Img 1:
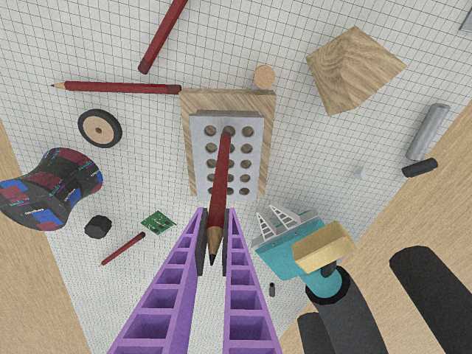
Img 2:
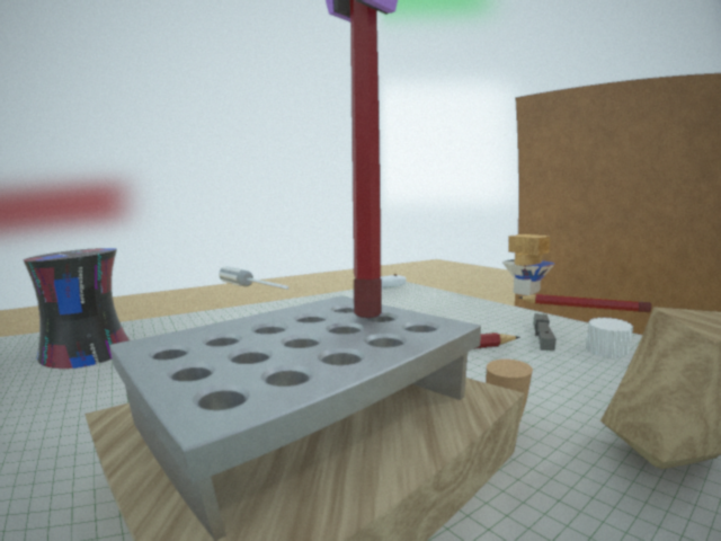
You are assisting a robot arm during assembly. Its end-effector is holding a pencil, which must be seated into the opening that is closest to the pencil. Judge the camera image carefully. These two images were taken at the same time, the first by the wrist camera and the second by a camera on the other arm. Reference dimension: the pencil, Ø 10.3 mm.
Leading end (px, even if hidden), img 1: (225, 136)
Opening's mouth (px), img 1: (229, 132)
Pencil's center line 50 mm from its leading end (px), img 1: (223, 161)
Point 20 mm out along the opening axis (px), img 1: (228, 140)
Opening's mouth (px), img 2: (380, 317)
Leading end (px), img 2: (367, 315)
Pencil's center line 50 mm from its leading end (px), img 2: (366, 175)
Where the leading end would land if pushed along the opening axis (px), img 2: (367, 317)
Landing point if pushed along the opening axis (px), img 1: (225, 135)
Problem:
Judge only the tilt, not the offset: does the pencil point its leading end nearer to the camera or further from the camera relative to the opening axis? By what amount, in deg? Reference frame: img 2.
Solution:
0°
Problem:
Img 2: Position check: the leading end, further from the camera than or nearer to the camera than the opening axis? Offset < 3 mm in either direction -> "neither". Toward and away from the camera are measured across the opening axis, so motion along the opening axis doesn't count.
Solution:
neither
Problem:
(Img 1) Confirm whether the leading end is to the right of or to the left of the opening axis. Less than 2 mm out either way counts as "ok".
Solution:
Left
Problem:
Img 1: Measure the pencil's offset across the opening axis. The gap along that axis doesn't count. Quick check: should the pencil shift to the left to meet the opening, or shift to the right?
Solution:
It should shift to the right.
